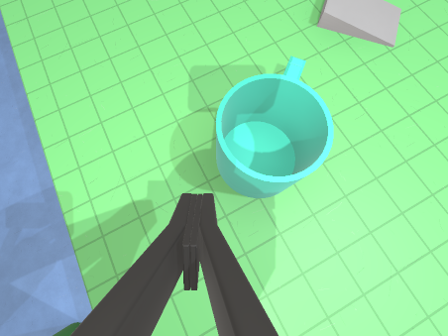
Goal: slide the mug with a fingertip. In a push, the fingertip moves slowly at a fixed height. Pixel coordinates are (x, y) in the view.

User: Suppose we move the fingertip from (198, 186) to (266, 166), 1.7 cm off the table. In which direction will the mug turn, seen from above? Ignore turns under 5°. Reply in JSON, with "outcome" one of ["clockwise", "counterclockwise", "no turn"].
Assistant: {"outcome": "counterclockwise"}
